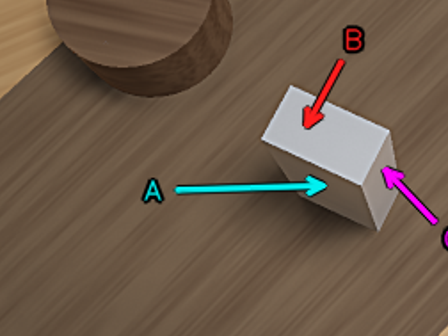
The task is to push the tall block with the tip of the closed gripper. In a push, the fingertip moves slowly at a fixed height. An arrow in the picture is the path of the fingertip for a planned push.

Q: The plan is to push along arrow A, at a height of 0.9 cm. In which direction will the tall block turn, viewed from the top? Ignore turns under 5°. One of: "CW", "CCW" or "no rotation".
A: no rotation

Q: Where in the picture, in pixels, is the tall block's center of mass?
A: [339, 166]

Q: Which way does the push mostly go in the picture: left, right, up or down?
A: right

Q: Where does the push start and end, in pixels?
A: From [177, 190] to [323, 185]
